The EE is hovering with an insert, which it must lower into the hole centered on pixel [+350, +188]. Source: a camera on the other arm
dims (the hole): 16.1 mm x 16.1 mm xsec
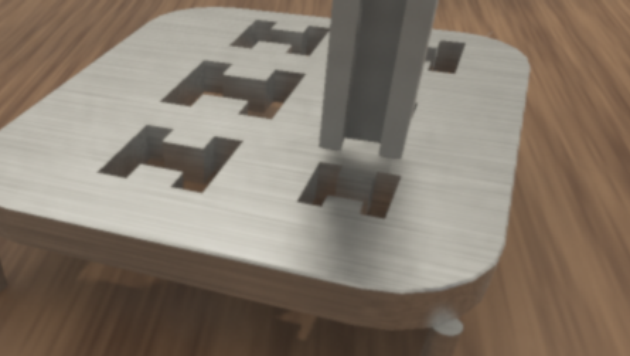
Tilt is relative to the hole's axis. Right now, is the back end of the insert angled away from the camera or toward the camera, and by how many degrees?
Toward the camera, 8.7 degrees
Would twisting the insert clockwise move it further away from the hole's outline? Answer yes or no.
No
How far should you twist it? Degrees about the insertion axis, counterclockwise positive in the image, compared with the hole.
-3.2
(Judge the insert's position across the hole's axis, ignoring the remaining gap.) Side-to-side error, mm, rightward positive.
1.2 mm
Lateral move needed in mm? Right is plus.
-1.2 mm
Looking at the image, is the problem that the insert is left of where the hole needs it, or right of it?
It's right of it.
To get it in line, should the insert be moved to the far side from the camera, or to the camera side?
To the camera side, 14.9 mm.
